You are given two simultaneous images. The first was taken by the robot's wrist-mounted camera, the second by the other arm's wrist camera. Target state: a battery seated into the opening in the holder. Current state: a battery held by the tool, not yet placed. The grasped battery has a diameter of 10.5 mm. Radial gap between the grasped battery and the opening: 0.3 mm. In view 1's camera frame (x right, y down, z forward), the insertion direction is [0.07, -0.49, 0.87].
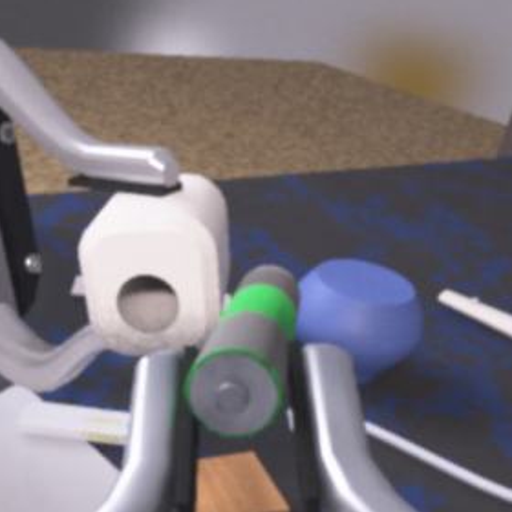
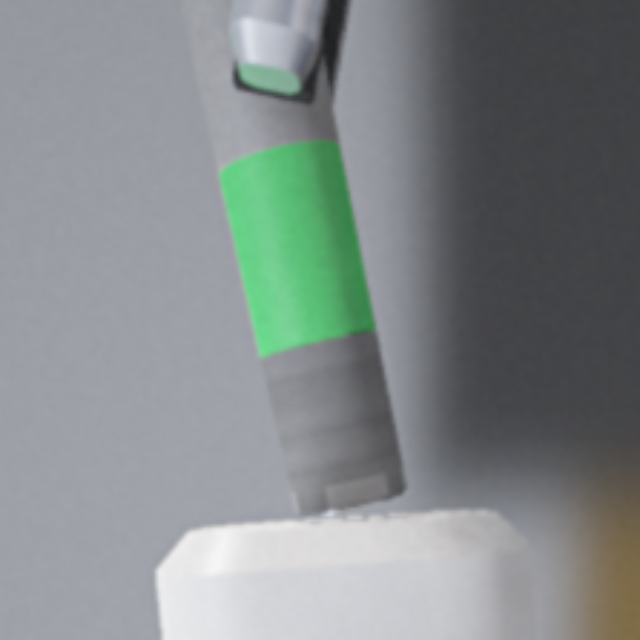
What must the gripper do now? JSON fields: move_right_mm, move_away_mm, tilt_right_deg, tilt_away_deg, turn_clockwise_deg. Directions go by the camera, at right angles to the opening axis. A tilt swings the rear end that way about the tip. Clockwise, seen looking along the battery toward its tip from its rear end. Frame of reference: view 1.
{"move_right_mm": -19.7, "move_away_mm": 6.8, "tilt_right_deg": 7, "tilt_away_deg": 7, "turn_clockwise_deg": 0}
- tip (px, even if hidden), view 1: (269, 296)
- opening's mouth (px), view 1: (147, 304)
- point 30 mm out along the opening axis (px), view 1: (111, 392)
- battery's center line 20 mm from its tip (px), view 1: (256, 331)
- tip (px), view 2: (352, 504)
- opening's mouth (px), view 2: (370, 519)
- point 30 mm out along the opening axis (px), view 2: (342, 59)
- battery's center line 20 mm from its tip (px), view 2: (303, 273)
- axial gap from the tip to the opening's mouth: 0.9 mm
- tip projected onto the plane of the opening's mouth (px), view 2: (353, 515)
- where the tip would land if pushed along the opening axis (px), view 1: (269, 294)
